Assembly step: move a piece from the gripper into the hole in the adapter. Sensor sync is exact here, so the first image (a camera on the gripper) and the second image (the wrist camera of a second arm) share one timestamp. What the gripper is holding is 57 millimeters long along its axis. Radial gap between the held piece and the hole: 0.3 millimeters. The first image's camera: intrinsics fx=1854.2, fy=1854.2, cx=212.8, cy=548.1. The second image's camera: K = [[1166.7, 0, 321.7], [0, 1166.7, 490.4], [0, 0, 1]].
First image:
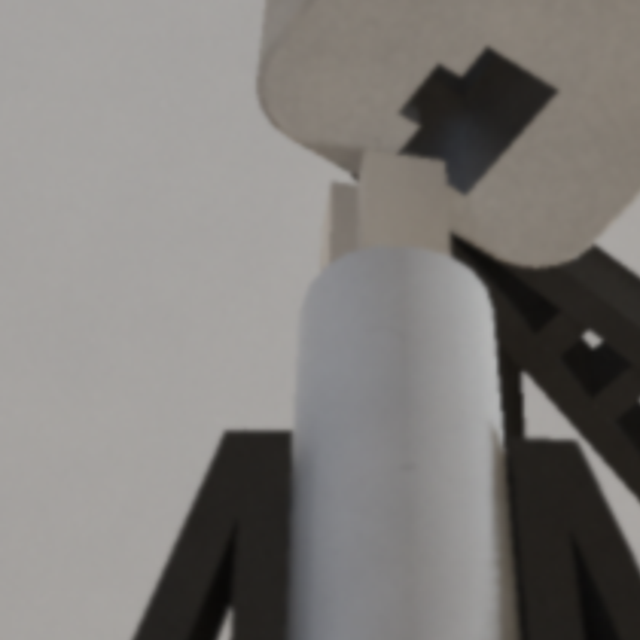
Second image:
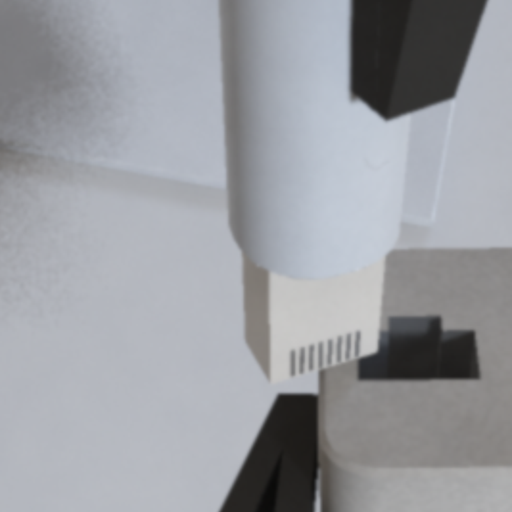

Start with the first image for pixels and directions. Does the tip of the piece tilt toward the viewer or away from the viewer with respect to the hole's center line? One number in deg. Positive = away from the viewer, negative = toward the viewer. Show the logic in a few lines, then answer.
If it were straight, the piece would be seen about 36° from end-on
It's seen about 34° from end-on
Its back end leans 36 - 34 = 2° toward the viewer, so its tip points away from the viewer
Answer: 2

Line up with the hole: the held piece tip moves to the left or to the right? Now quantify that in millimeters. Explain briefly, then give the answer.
Tip at (391, 213), hole at (476, 123)
Gap along the axis ≈ 0.4 mm
Pushed straight in, it lands at (391, 210)
Its miss has a component of 85.5 px to the left
Scale that way ≈ 12.34 px/mm
Offset = 85.5 / 12.34 = 6.9 mm
Answer: Right, 6.9 mm

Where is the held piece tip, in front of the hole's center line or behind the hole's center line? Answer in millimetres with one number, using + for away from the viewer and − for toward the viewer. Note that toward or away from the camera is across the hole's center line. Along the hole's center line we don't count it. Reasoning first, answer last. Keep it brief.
The first image: tip at (391, 213), hole at (476, 123)
The second image: tip at (310, 348), hole at (417, 354)
Let g be the gap along the axis, d the offset away from the first image's camera, and s the offset to the right in the first image
s ≈ -6.9 mm
In the first image it looks 6.8 mm out along the axis: 0.55 g + 0.84 d + 0.03 s = 6.8
In the second image it looks 0.0 mm out along the axis: 0.72 g - 0.47 d - 0.51 s = 0.0
Solving: g = 0.4 mm, d = 8.1 mm
Answer: 8.1

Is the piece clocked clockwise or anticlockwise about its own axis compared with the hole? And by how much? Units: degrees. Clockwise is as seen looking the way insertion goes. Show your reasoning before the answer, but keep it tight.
Across its tip, its midline runs from (339, 206) to (443, 220)
Matched to the hole, that would run from (347, 188) to (434, 238)
So it's rolled about 25° anticlockwise
Answer: Anticlockwise, 25 degrees
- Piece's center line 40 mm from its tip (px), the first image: (398, 546)
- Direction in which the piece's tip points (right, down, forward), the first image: [0.06, -0.69, 0.72]
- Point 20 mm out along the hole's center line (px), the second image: (428, 189)
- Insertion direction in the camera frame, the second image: [0.02, 0.63, 0.77]
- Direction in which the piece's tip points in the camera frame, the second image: [-0.03, 0.63, 0.77]
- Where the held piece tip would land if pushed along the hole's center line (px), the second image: (310, 351)

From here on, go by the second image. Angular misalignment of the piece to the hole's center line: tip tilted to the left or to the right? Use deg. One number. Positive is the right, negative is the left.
-2

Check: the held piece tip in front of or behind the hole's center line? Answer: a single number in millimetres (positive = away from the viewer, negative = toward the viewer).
0.3
